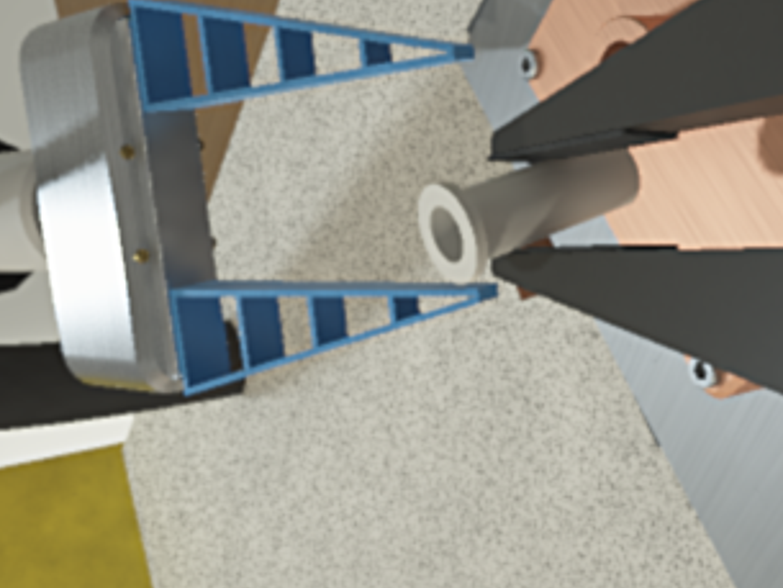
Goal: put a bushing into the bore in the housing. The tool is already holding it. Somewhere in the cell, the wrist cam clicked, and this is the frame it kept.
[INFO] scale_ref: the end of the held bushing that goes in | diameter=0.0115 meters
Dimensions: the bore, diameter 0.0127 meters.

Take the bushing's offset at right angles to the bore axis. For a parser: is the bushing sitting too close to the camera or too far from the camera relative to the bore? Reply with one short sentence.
It is too close to the camera.
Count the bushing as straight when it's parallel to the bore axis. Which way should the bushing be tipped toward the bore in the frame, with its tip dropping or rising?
dropping
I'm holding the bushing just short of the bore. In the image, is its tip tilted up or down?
Up
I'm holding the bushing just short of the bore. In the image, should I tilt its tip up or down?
Down
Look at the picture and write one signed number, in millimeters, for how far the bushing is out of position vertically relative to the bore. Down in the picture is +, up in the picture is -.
+15.5 mm
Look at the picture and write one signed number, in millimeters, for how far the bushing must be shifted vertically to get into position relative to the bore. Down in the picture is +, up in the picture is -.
-15.5 mm
